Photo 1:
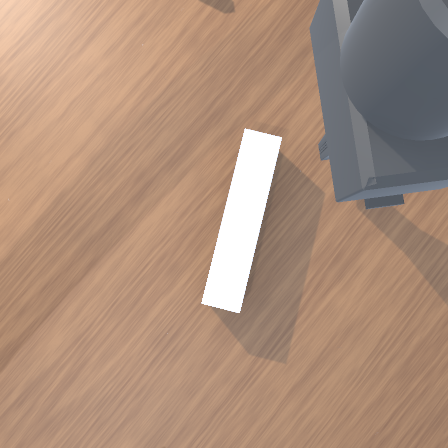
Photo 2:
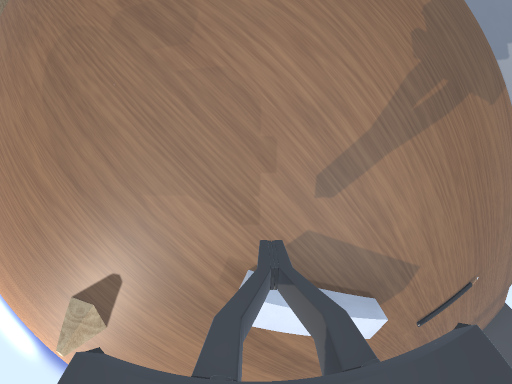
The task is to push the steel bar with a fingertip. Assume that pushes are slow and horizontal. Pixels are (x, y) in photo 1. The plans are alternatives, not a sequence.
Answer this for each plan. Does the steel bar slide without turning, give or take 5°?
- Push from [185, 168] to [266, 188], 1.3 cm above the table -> No.
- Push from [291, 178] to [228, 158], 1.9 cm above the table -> No.
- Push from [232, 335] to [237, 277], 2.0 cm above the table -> Yes.
